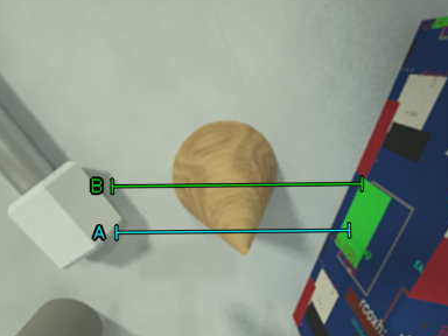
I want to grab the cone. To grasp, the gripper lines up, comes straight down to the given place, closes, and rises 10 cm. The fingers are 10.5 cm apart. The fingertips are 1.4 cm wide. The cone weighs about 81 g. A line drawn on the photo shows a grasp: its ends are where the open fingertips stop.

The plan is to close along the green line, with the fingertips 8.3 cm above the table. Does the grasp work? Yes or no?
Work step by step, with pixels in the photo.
Open fingertips: (112, 186) and (361, 183)
Way in: clear.
Between the pads: nothing. They close 0.5 cm to the side of it.
Answer: No
